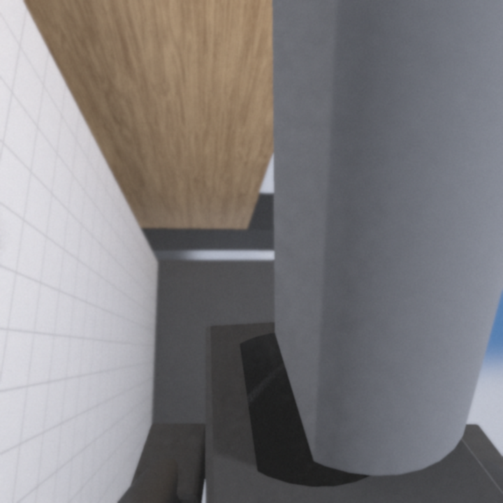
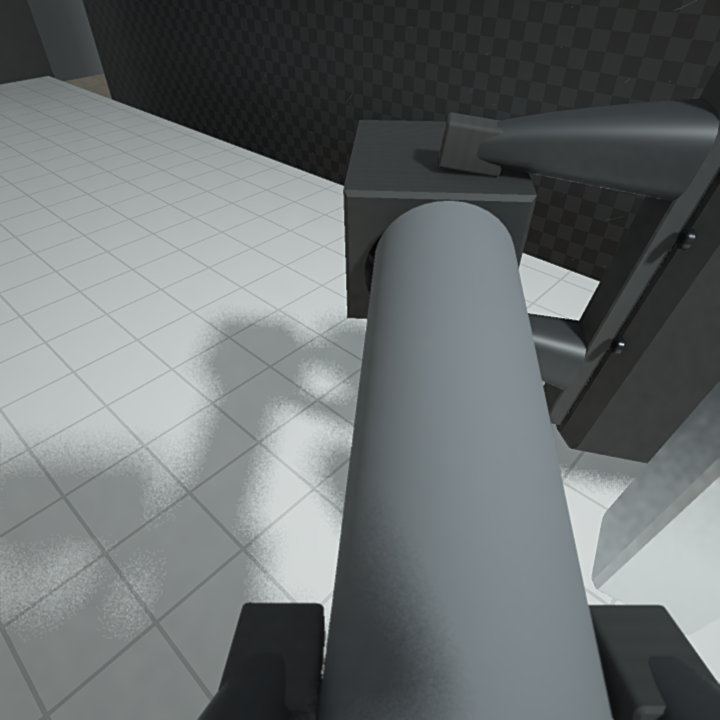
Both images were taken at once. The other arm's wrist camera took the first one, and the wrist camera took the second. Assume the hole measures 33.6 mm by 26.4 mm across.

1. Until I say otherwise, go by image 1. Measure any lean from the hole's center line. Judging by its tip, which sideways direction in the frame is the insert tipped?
Right
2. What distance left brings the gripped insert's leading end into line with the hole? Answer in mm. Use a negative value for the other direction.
7.1
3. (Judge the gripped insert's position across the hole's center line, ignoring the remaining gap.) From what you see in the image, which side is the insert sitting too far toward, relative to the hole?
The right
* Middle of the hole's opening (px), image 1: (302, 389)
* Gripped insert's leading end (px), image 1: (348, 376)
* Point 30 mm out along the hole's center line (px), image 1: (315, 223)
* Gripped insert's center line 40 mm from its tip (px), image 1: (372, 109)
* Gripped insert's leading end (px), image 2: (443, 264)
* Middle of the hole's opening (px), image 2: (429, 274)
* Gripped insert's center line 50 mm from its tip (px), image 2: (449, 432)
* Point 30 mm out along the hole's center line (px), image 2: (431, 354)
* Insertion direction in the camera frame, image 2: [0.09, -0.69, 0.72]
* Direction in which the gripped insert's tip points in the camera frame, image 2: [0.10, -0.71, 0.69]
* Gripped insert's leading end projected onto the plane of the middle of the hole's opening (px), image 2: (442, 253)
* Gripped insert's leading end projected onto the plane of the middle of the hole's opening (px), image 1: (344, 398)
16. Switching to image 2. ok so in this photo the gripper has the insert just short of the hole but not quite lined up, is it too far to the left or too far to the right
too far to the right
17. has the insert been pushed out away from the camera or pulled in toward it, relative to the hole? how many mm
pulled in toward the camera, 6.1 mm
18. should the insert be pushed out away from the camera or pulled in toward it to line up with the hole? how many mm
pushed out away from the camera, 6.1 mm
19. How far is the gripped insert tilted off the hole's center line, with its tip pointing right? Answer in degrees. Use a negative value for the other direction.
1
